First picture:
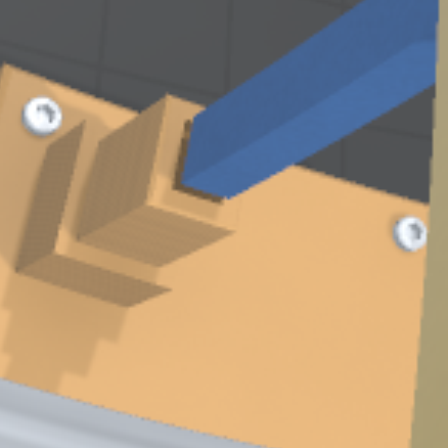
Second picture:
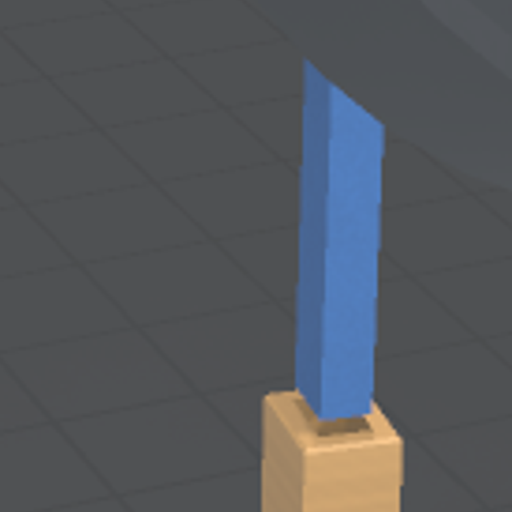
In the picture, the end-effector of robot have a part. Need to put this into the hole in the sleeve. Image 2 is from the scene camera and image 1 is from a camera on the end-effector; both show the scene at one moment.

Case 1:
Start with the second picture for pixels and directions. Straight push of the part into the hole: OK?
Yes. It's lined up and straight, so push it straight in.
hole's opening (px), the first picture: [203, 161]
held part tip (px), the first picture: [211, 157]
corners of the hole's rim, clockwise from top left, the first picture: [185, 118], [234, 135], [222, 205], [171, 189]
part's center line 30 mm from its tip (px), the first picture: [389, 46]
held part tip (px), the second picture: [333, 399]
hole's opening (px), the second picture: [332, 414]
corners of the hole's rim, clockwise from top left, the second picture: [292, 400], [346, 393], [373, 430], [318, 437]
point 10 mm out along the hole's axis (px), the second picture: [336, 321]
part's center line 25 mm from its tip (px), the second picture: [341, 160]
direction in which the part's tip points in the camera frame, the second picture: [-0.01, 0.92, 0.39]
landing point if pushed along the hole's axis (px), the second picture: [332, 415]
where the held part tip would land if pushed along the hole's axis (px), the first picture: [203, 162]
